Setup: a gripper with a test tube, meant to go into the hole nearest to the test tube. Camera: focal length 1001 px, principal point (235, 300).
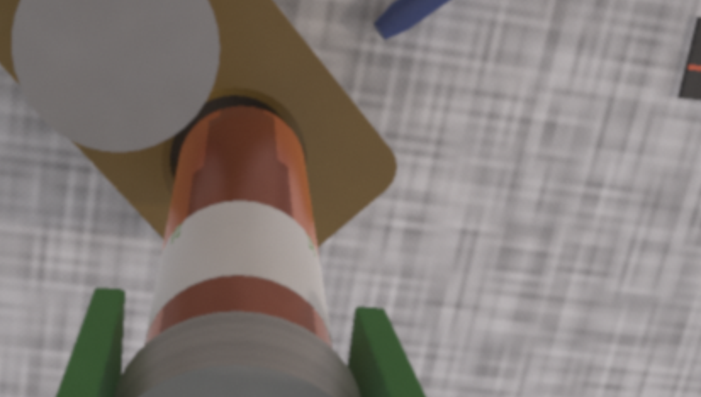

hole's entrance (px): (234, 161)
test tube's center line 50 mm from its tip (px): (239, 259)
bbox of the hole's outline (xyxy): [170, 96, 298, 223]
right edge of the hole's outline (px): (298, 159)
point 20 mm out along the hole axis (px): (245, 179)
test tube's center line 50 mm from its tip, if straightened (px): (277, 223)
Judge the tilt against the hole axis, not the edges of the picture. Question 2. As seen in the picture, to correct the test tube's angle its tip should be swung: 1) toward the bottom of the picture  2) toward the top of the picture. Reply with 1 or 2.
1
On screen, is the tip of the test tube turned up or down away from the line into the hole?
up
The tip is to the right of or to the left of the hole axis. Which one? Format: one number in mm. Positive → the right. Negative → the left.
0.1
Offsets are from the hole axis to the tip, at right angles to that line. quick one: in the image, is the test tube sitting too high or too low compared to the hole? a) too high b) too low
a
